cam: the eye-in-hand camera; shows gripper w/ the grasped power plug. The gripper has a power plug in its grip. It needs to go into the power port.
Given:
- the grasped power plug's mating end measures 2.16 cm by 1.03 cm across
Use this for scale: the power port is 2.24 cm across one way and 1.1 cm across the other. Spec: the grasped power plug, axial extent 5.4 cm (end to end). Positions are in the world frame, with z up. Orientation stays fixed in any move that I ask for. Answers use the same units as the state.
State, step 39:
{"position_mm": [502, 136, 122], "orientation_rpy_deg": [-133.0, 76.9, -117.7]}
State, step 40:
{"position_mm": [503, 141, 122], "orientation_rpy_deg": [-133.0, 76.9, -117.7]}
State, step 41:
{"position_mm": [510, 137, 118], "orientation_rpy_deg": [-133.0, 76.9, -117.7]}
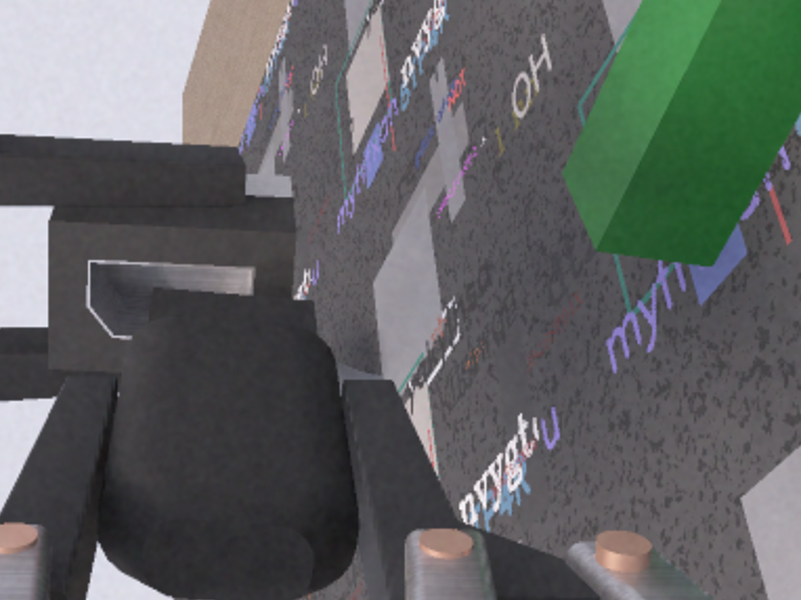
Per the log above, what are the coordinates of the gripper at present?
[510, 137, 118]
